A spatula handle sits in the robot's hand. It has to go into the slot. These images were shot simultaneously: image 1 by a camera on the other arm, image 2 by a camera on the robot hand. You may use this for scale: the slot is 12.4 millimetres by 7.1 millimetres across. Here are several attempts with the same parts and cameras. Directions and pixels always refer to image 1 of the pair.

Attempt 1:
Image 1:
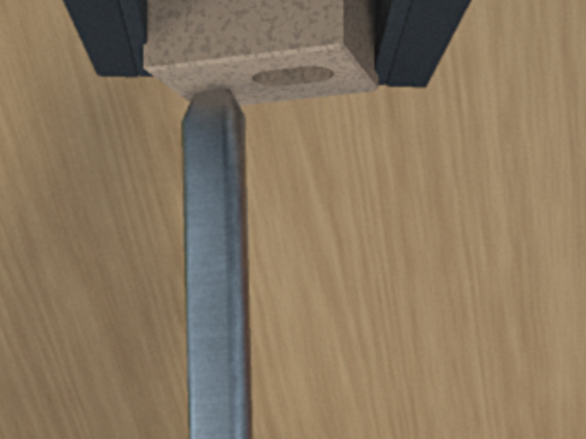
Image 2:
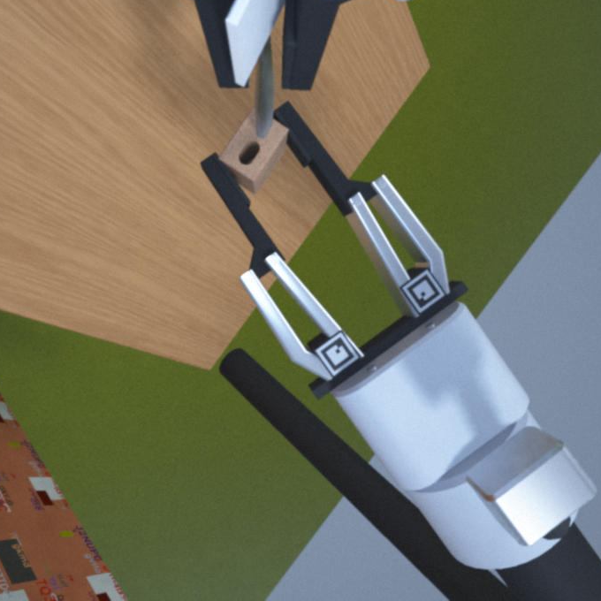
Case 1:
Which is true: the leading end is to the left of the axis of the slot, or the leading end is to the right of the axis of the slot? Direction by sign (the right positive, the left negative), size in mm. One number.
-12.0

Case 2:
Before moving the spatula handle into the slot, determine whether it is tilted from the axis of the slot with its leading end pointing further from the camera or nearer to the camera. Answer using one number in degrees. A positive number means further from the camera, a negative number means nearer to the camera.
2.7

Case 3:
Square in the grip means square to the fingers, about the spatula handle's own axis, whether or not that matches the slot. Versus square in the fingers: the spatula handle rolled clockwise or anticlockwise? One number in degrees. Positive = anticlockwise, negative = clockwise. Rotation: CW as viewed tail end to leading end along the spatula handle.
-25.2

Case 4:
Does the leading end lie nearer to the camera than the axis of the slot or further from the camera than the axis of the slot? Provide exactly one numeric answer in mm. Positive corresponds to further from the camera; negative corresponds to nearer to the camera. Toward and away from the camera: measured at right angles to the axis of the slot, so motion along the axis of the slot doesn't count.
4.4

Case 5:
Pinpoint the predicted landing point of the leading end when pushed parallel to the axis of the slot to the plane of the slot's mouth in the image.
[212, 85]

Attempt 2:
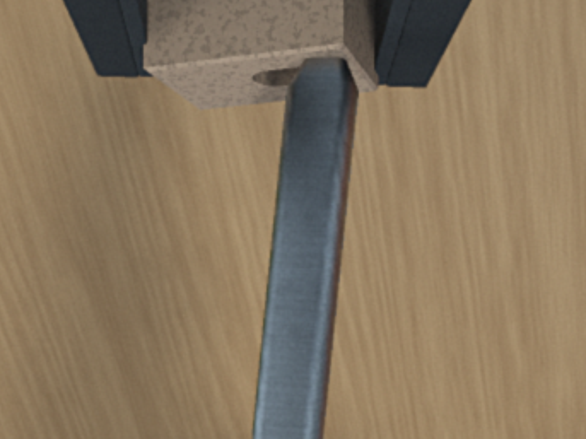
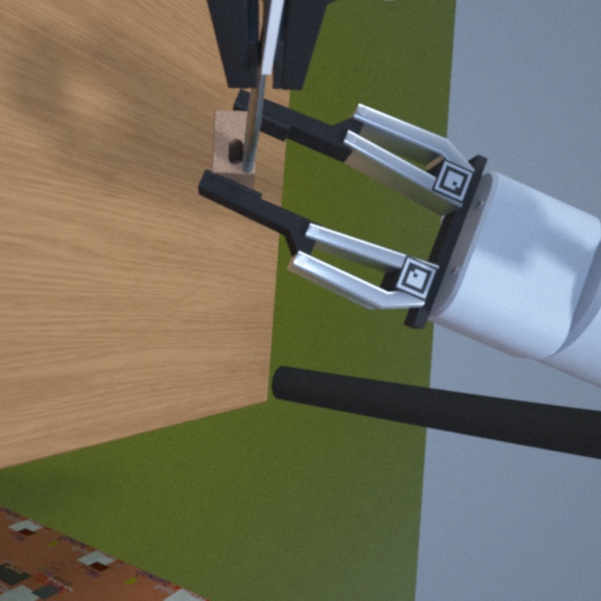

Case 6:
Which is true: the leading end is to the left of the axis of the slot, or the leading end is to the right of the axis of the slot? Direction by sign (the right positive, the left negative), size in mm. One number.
4.6

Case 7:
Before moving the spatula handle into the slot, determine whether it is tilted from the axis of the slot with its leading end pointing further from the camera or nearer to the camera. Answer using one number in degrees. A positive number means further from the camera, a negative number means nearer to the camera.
1.3

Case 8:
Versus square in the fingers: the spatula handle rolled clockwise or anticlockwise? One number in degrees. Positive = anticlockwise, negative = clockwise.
0.2

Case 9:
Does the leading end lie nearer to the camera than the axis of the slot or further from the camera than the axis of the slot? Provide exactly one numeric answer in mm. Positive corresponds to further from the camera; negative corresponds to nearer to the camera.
-7.4

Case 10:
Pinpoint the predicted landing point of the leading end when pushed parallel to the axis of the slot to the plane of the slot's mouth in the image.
[325, 58]

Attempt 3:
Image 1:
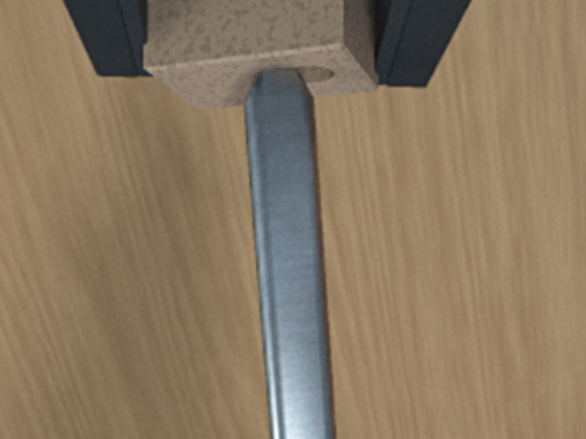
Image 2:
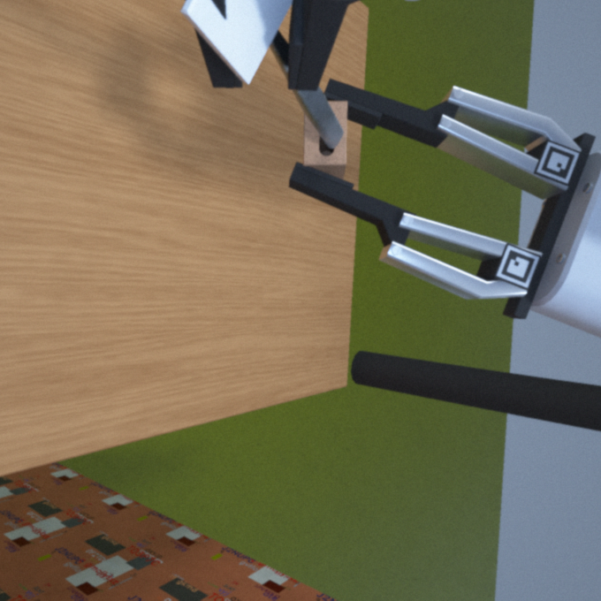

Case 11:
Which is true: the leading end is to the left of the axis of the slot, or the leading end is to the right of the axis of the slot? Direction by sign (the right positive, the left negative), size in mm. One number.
-2.4

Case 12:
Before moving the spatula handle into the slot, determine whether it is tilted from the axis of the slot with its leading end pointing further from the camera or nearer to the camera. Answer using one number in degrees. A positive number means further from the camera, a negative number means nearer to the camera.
-10.6

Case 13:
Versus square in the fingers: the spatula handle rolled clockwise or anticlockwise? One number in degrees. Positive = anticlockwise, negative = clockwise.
-29.3

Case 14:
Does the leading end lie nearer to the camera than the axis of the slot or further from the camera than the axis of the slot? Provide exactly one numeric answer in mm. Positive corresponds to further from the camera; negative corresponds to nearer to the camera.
-3.9

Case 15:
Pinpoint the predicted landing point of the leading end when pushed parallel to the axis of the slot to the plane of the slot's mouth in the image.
[276, 67]

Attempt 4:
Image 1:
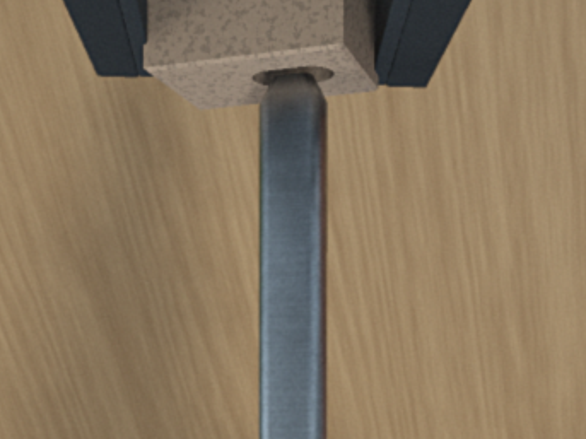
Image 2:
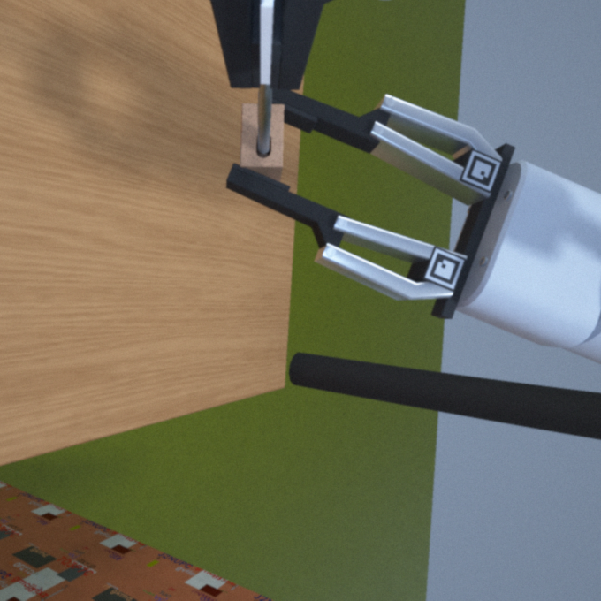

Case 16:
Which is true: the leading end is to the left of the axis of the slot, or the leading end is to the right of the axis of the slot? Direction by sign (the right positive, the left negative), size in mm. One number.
0.0

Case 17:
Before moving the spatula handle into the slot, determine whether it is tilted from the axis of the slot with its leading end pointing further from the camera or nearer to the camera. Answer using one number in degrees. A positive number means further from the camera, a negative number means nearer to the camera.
0.0

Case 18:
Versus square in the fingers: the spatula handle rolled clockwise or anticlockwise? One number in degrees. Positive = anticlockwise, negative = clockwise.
0.0

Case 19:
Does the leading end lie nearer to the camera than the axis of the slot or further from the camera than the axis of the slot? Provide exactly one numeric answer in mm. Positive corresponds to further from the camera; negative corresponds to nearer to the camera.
0.0

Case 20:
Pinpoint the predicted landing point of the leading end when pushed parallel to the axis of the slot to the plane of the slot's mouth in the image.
[293, 76]

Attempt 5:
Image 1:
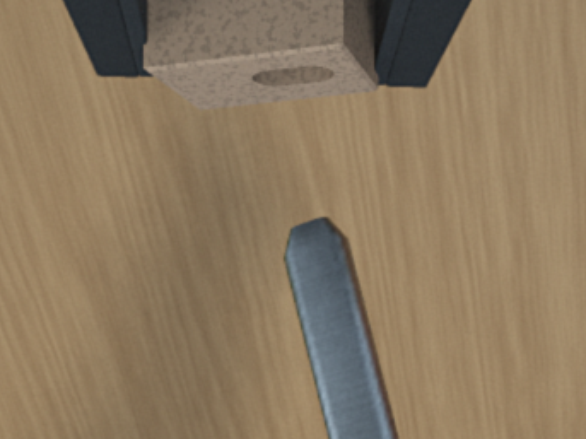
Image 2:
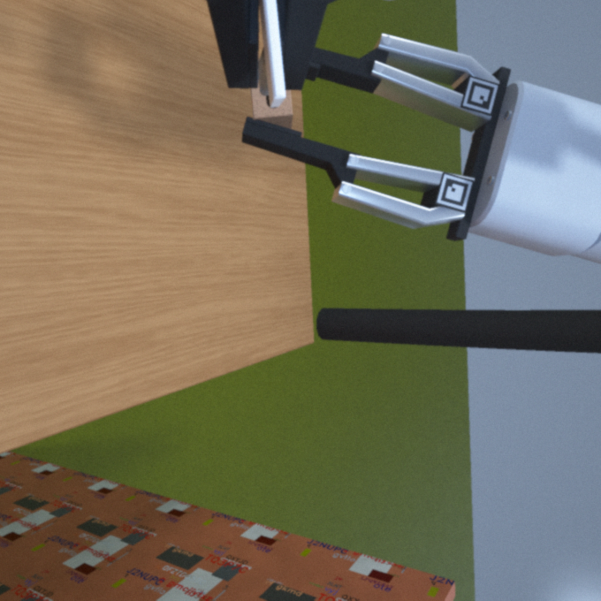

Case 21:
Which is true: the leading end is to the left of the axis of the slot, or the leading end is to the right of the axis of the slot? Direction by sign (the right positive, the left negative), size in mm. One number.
2.5

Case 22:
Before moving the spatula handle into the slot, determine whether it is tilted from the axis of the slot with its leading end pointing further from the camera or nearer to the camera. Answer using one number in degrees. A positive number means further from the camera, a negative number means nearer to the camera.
5.4

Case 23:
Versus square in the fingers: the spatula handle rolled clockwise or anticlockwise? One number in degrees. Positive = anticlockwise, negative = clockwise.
8.1

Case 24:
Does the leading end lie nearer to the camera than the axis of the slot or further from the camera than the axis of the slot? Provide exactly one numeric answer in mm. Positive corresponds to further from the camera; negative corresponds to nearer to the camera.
3.3

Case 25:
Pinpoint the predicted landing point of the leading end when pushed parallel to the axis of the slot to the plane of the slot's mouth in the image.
[309, 83]
